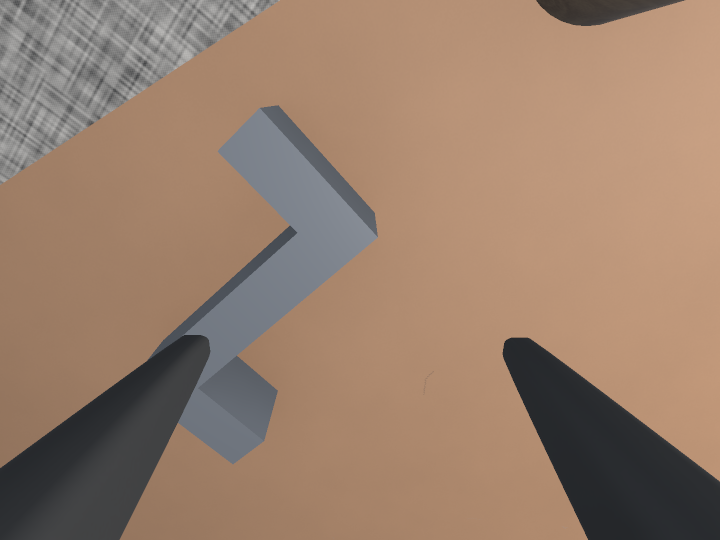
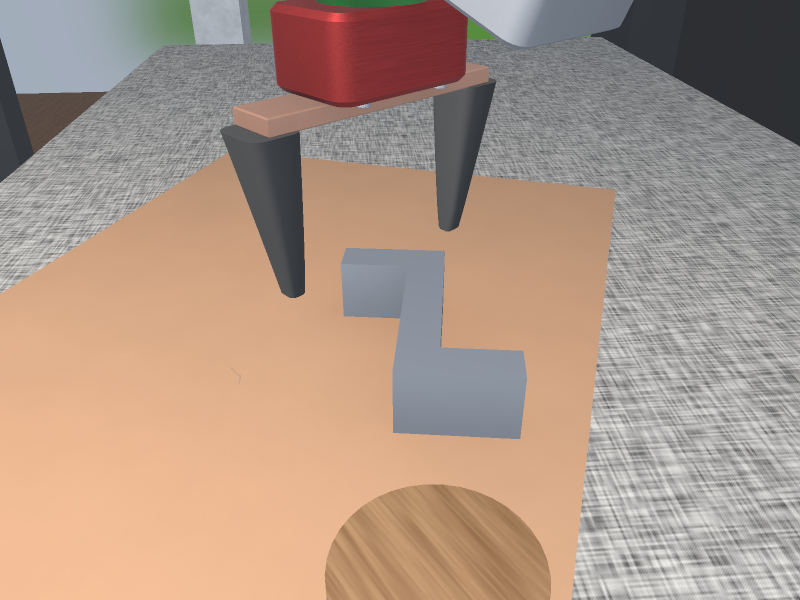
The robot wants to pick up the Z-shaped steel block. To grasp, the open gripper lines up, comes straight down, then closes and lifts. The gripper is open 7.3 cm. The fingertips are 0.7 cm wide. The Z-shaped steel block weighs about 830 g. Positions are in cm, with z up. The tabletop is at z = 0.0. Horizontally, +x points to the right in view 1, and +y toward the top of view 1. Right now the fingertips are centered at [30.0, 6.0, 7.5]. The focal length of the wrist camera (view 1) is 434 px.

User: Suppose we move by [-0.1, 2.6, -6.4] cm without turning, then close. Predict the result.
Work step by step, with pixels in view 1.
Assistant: Open fingertips: [253, 190] and [454, 192]
Their height above the table: 1.2 cm
Way in: clear.
The fingers overlap it by 2.0 cm from their tips.
Width at the pads: 2.9 cm
Once gripped, the pads press on it about 30° from head-on.
Weight: about 830 g
Center of mass: [254, 296], 4.9 cm horizontally from the middle of where it's gripped
That's more twist than the pads can resist.
Answer: It swings in the fingers, since they grip too far from its center of mass.

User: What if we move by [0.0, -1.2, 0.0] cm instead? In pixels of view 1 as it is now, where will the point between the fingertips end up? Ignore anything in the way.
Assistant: [356, 386]

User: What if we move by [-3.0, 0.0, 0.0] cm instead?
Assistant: [237, 347]

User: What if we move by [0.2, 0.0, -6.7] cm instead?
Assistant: [361, 254]
